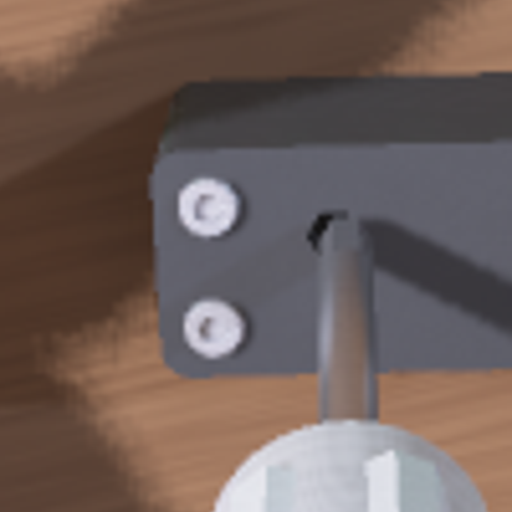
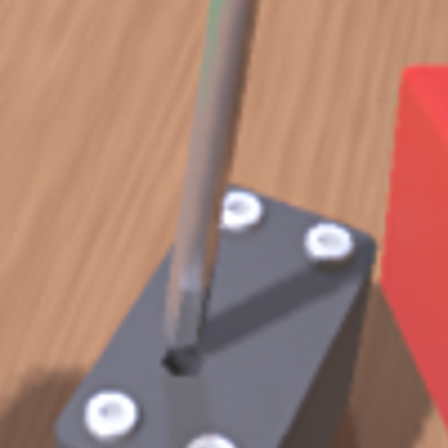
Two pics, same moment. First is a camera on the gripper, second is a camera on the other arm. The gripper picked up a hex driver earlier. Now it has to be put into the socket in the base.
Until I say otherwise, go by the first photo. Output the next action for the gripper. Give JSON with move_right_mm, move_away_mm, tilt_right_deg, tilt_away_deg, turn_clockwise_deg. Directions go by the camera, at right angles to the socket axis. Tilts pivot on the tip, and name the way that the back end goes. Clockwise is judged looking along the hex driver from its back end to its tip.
{"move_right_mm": -1.2, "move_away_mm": 0.8, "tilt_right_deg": 0, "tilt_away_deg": -3, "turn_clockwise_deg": -2}
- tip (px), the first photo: x=346, y=238
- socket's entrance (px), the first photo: x=333, y=235
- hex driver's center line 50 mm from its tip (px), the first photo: x=349, y=441
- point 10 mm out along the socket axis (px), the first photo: x=333, y=265
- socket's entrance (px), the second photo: x=182, y=361
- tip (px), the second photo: x=182, y=332
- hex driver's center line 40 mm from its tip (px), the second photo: x=223, y=77
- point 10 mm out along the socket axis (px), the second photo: x=187, y=304
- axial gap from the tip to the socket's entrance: 3.6 mm
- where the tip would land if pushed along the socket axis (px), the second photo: x=181, y=352
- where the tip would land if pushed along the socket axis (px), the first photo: x=346, y=227
